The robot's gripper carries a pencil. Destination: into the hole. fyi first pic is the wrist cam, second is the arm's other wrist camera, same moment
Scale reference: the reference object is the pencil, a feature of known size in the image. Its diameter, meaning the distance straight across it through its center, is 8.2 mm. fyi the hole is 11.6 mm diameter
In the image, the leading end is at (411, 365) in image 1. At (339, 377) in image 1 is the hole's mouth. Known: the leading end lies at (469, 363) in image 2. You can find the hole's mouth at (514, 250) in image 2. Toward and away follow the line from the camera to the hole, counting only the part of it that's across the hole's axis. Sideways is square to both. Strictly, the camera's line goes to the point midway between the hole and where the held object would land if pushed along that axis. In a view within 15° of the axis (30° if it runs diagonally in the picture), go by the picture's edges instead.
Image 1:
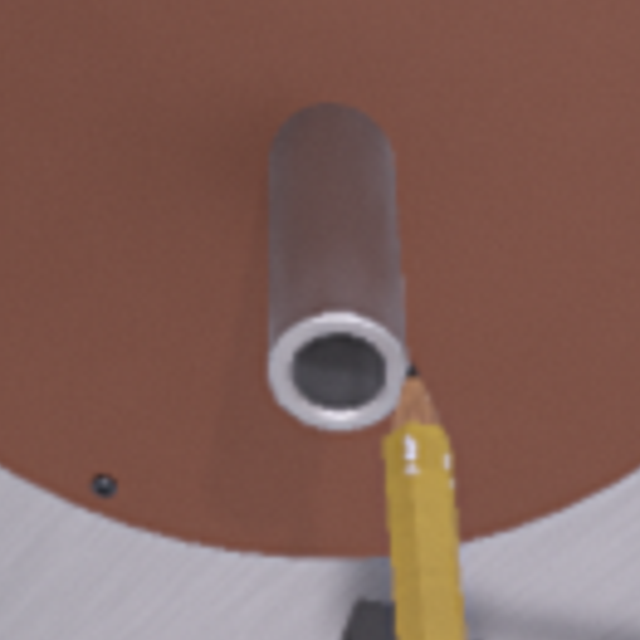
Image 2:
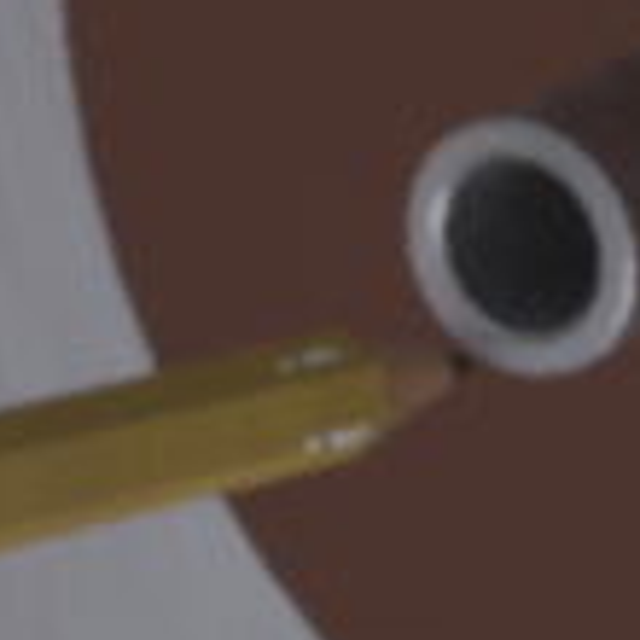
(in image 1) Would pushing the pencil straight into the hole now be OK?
Not yet. Swing the pencil's back end 11.5° nearer to the camera, pivoting on its leading end. Shift the pencil 8.7 mm to the left and 1.5 mm further from the camera. Then slide it straight in.
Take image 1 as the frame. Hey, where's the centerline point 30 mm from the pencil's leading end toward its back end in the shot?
(428, 587)
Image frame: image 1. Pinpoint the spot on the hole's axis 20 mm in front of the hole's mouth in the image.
(343, 499)
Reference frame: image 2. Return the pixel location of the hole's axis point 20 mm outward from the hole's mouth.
(321, 346)
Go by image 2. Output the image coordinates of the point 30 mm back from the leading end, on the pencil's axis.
(107, 453)
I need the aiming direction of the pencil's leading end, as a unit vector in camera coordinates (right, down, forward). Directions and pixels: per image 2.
[0.82, -0.19, 0.54]
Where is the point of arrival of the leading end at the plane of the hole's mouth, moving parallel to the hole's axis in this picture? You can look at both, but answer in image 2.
(471, 361)
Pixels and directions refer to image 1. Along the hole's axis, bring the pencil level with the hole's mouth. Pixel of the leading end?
(411, 364)
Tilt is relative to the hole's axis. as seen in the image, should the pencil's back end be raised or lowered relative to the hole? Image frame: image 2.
it should be lowered.
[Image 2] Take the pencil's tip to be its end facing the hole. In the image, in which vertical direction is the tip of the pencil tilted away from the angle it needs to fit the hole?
Down
